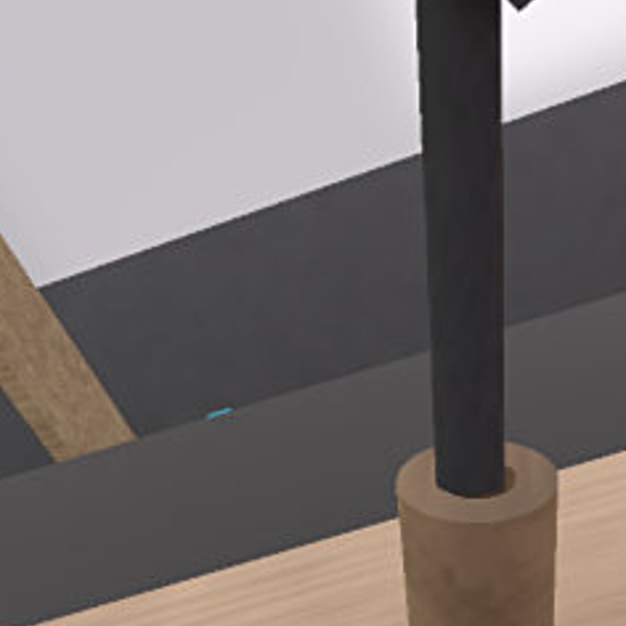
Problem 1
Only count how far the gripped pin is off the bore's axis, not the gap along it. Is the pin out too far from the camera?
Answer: No

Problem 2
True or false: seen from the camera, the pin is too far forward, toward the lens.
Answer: True

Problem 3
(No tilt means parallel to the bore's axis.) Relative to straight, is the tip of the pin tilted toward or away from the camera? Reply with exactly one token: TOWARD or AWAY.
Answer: TOWARD

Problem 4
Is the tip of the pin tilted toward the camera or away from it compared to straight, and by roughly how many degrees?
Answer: Toward the camera, 8.2°
